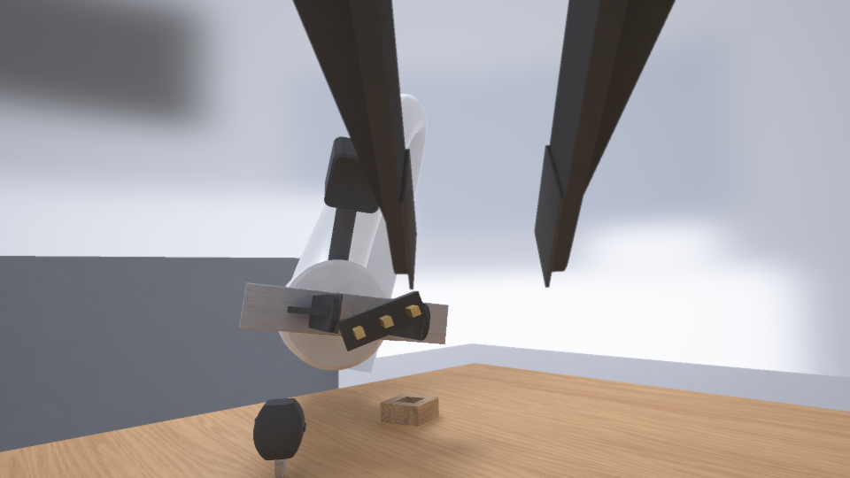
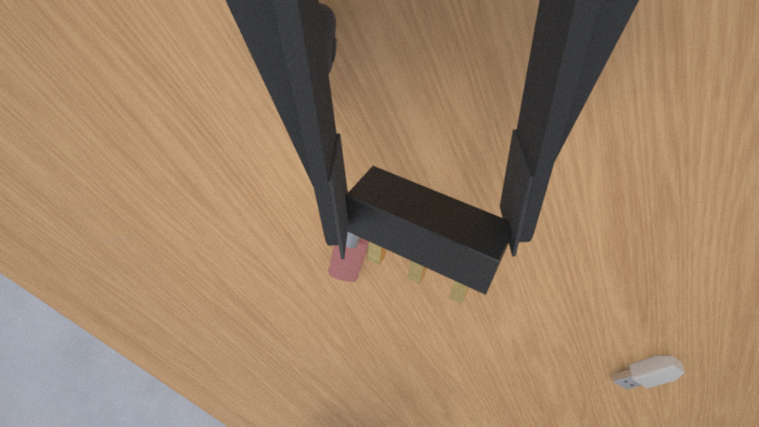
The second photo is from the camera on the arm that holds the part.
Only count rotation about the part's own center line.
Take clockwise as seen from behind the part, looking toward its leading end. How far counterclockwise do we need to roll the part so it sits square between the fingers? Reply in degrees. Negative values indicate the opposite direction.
+27
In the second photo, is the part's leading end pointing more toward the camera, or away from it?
away
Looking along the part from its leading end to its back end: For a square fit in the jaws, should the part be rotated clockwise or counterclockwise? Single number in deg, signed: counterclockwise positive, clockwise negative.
-27
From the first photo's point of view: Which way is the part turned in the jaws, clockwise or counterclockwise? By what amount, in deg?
counterclockwise, 27°
